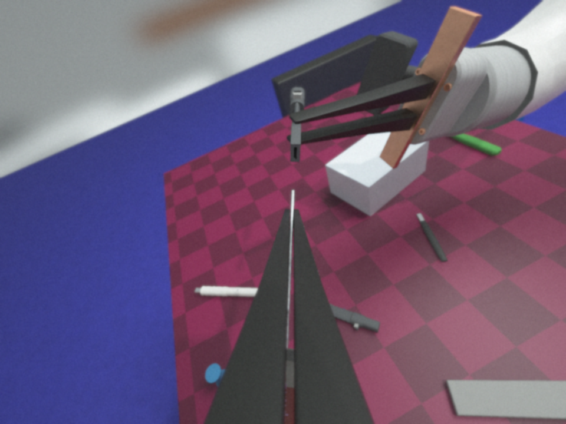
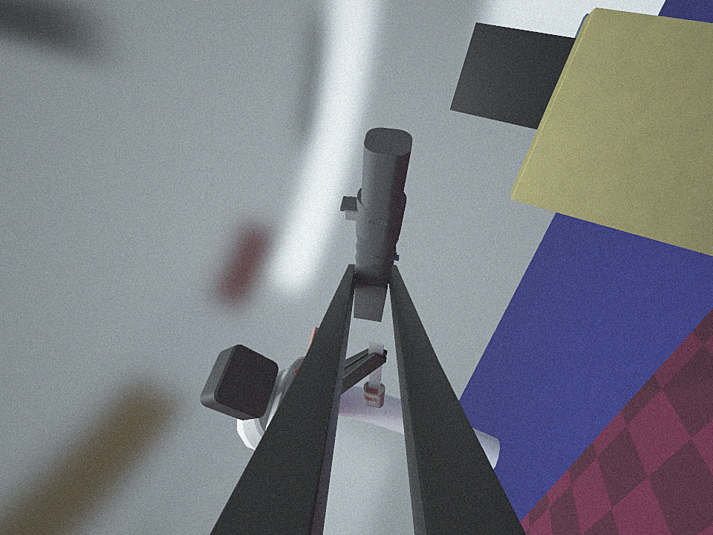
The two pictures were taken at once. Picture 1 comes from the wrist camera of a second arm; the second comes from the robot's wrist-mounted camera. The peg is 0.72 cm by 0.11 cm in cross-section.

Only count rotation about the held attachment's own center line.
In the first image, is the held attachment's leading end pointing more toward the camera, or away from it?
Toward

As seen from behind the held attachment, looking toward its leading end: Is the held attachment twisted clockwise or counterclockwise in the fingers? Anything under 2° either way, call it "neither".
Clockwise

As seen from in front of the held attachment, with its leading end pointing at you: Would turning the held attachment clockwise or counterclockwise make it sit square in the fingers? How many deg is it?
Clockwise, 7°

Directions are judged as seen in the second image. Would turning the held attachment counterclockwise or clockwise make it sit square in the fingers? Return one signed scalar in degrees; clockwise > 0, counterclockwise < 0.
-7
